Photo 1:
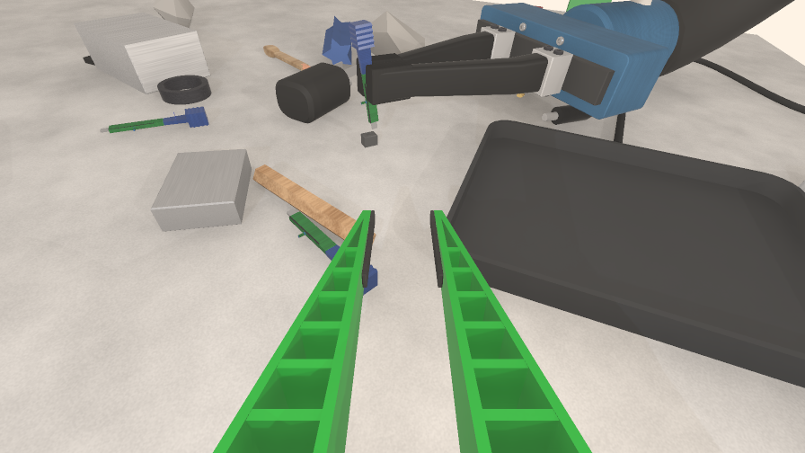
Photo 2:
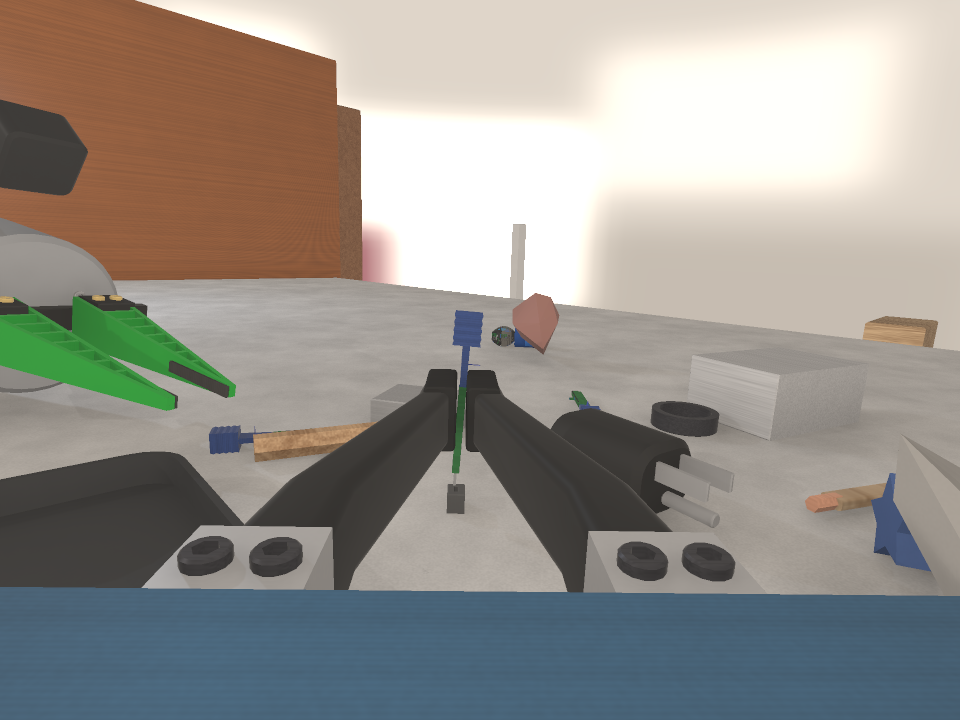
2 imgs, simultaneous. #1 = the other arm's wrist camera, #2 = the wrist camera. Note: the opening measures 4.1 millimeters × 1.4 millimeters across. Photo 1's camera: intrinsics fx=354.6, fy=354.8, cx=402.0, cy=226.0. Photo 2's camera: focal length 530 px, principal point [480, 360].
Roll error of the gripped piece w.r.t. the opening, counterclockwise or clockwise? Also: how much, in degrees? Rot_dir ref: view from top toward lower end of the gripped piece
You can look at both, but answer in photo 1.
Hard to tell from this view: somewhere between 26° clockwise and 13° counterclockwise. I'd look again from closer, or from another side.

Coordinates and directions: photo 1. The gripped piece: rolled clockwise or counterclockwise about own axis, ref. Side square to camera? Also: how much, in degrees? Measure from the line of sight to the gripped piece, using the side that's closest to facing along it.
Hard to tell from this view: probably between 14° clockwise and 65° counterclockwise. I'd look again from closer, or from another side.

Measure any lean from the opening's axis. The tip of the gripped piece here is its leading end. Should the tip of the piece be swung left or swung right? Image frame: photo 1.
It should be swung left.

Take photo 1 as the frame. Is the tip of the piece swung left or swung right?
It's swung right.

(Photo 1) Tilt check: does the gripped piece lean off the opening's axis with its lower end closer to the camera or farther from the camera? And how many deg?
0°

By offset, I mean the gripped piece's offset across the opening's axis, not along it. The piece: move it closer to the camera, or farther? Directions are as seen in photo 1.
Closer

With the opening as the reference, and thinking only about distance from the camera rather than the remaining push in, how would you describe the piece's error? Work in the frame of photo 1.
Further from the camera than the target

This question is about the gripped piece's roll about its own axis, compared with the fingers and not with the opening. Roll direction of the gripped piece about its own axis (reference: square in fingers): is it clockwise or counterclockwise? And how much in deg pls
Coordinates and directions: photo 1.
Unclear from this view: somewhere between 33° clockwise and 5° counterclockwise. I'd look again from closer, or from another side.
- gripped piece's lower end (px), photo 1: [374, 128]
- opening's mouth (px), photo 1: [369, 134]
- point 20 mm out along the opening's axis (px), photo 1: [368, 102]
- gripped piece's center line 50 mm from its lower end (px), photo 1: [362, 38]
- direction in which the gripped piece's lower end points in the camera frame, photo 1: [0.08, 0.73, 0.68]
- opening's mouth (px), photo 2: [456, 488]
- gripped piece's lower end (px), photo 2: [454, 483]
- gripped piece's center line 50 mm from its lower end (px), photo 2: [467, 333]
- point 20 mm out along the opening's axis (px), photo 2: [457, 432]
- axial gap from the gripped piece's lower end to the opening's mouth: 3.3 mm
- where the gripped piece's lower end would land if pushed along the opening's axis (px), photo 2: [454, 493]
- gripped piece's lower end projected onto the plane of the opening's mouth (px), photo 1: [374, 133]

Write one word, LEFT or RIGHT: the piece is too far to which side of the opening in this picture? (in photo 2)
LEFT

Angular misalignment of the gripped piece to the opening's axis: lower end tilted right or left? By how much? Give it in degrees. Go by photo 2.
left, 3°

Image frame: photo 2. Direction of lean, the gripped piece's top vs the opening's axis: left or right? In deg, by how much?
right, 3°
